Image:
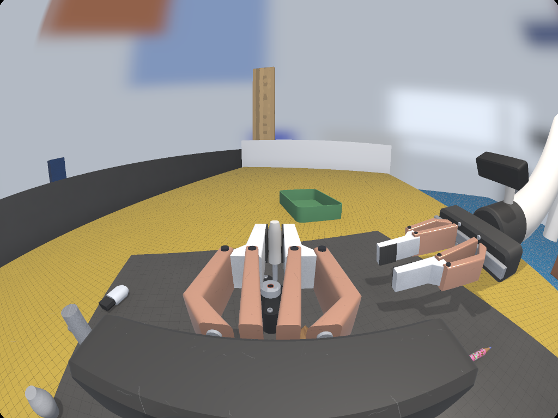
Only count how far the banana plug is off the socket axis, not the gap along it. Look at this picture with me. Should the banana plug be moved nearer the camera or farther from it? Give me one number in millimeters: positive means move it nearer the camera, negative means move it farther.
-4.5 mm
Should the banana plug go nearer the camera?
No
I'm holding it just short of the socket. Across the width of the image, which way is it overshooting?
To the right.
